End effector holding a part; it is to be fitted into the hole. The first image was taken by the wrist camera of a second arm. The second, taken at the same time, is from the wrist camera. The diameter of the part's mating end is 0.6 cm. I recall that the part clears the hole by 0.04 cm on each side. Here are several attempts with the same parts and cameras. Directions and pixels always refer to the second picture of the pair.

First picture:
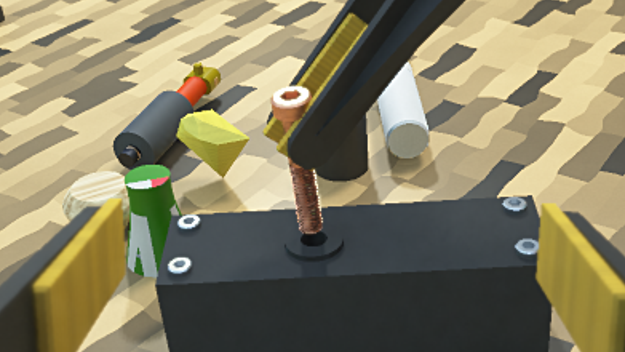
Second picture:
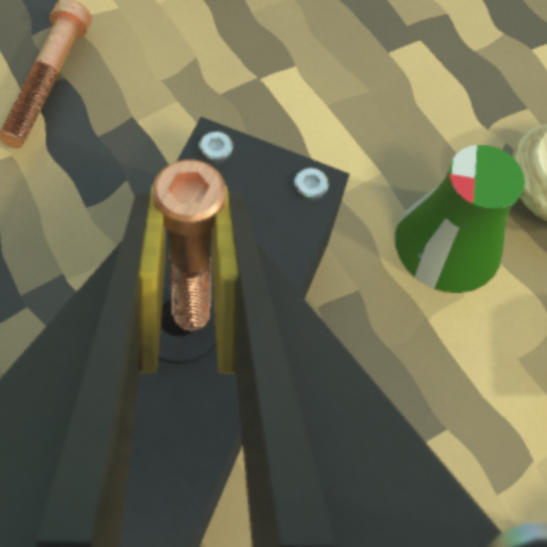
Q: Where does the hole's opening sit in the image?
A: [178, 316]
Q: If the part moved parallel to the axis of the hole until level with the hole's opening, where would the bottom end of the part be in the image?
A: [191, 318]

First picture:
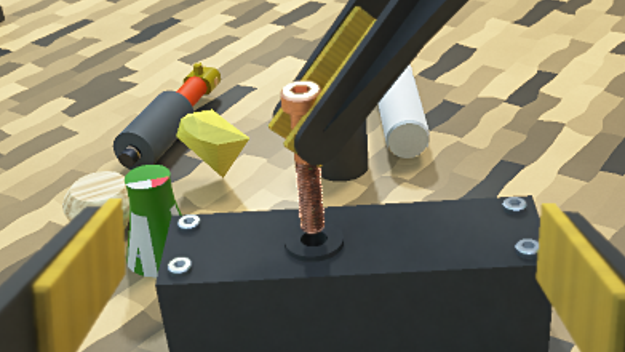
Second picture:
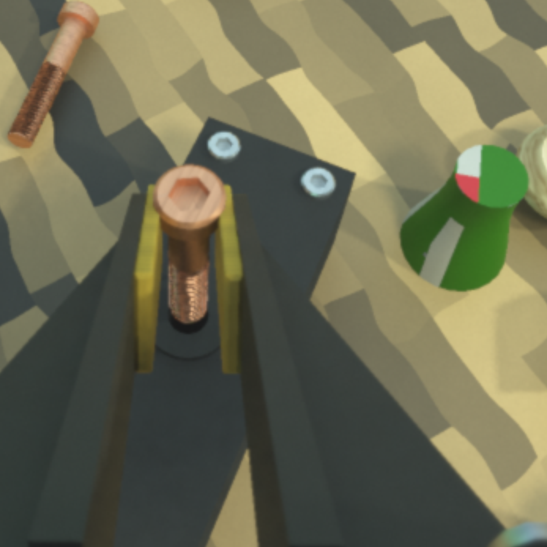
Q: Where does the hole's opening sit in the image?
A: [188, 314]
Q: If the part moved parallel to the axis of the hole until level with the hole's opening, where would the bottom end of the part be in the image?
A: [188, 314]

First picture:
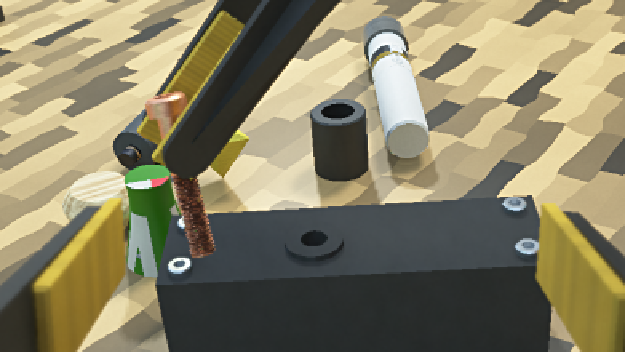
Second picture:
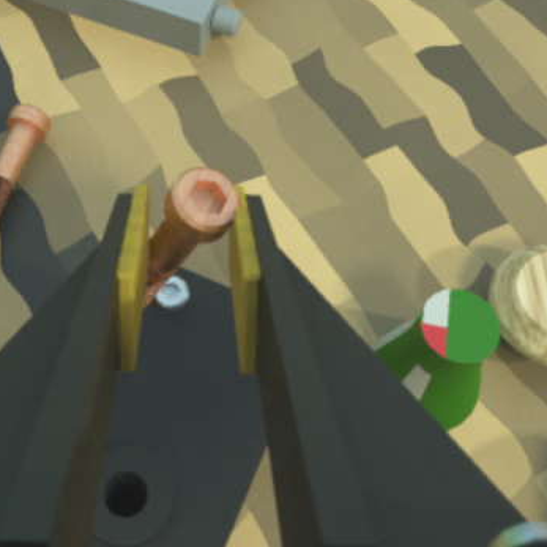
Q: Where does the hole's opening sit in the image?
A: [125, 494]
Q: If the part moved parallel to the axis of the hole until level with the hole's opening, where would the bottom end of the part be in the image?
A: [127, 317]

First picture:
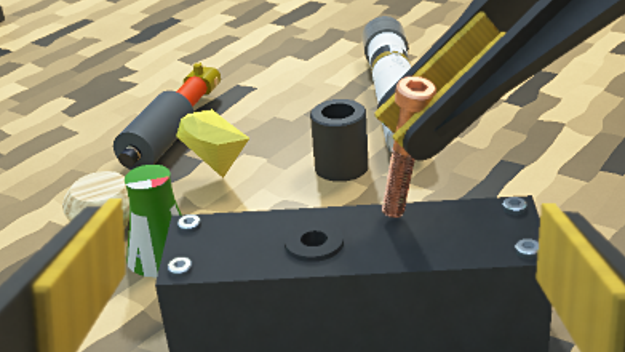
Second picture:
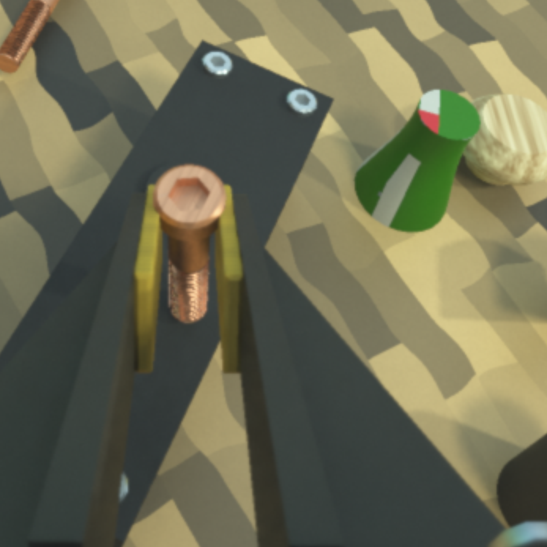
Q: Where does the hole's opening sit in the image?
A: [186, 195]
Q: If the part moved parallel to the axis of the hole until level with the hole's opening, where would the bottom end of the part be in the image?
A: [187, 308]

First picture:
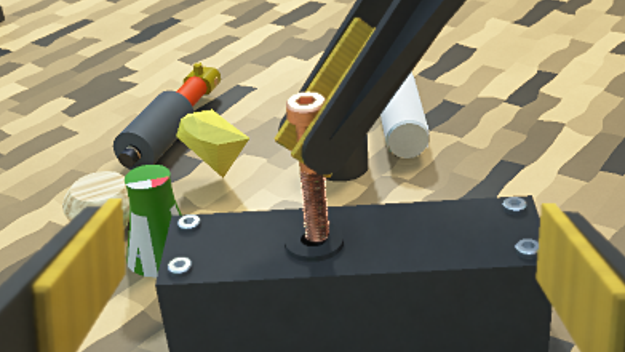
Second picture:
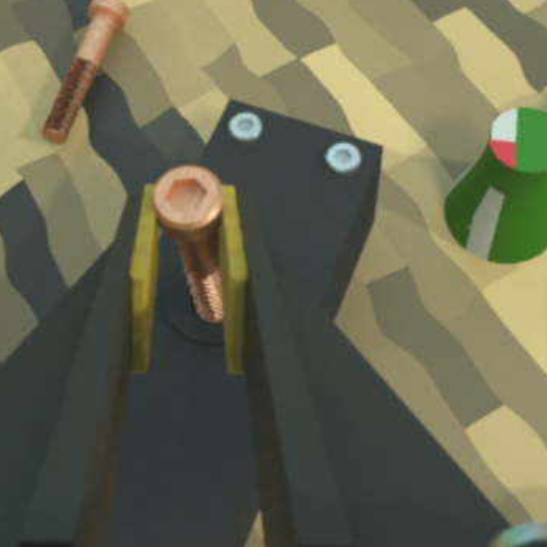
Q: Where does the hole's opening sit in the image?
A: [211, 299]
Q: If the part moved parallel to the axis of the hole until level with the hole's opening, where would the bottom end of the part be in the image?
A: [214, 306]
